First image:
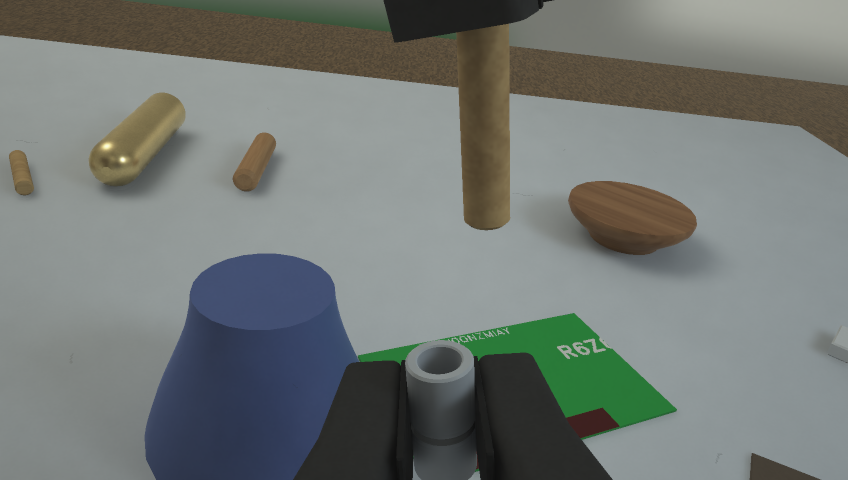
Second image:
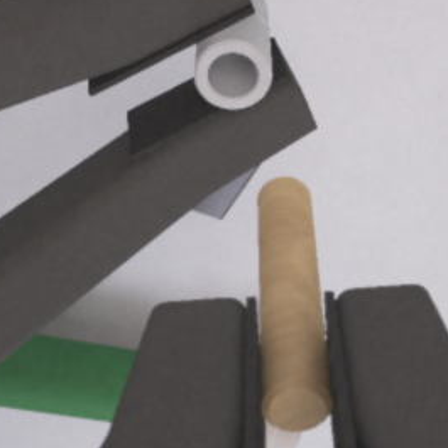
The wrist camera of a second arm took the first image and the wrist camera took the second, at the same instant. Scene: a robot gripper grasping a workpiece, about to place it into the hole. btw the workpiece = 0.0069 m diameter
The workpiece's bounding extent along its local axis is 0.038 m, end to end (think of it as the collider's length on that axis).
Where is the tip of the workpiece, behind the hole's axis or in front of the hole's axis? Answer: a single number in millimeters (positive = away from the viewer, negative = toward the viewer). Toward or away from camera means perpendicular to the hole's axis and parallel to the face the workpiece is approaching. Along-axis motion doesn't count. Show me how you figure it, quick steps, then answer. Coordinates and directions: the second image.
The second image: leading end at [284, 196], hole at [233, 76]
The first image: leading end at [487, 222], hole at [439, 358]
Let g be the gap along the axis, d the offset away from the second image's camera, and s the offset to the right in the second image
s ≈ 6.4 mm
In the second image it looks 15.3 mm out along the axis: 0.45 g + 0.89 d - 0.04 s = 15.3
In the first image it looks 19.7 mm out along the axis: 0.8 g - 0.25 d + 0.55 s = 19.7
Solving: g = 22.2 mm, d = 6.3 mm
=> +6.3

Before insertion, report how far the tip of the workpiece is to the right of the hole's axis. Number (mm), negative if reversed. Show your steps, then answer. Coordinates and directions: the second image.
Leading end at [284, 196], hole at [233, 76]
Gap along the axis ≈ 22.2 mm
Pushed straight in, it lands at [278, 112]
Its miss has a component of 44.6 px to the right
Scale that way ≈ 6.94 px/mm
Offset = 44.6 / 6.94 = 6.4 mm
=> +6.4

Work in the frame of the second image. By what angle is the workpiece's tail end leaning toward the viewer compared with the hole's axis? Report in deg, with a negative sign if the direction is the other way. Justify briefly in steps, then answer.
Leading end at [284, 196]
30 mm back along its center line: [293, 354]
If it were straight, that would be at [294, 356]
The difference has a component of 1.5 px toward the viewer
At about 7.45 px/mm, that's 1.5 / 7.45 = 0.2 mm
Its tail end leans asin(0.2 / 30) = 0° that way
=> 0

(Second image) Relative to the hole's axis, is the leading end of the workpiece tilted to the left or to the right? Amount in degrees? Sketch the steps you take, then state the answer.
Leading end at [284, 196]
30 mm back along its center line: [293, 354]
If it were straight, that would be at [294, 356]
The difference has a component of 0.6 px to the left
At about 9.65 px/mm, that's 0.6 / 9.65 = 0.1 mm
Its tail end leans asin(0.1 / 30) = 0° that way
=> 0°
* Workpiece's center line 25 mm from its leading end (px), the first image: [483, 51]
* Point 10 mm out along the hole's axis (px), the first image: [436, 306]
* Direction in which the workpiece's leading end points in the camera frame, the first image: [0.06, 0.89, 0.45]
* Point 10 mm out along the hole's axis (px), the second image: [232, 109]
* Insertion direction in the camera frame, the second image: [-0.07, -0.46, 0.88]
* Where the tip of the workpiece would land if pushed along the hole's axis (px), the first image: [488, 344]

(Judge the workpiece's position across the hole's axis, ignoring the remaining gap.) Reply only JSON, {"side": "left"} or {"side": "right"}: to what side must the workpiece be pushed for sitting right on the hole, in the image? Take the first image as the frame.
{"side": "left"}

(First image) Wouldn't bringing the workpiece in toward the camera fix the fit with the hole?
Yes

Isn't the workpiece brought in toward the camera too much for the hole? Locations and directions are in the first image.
No
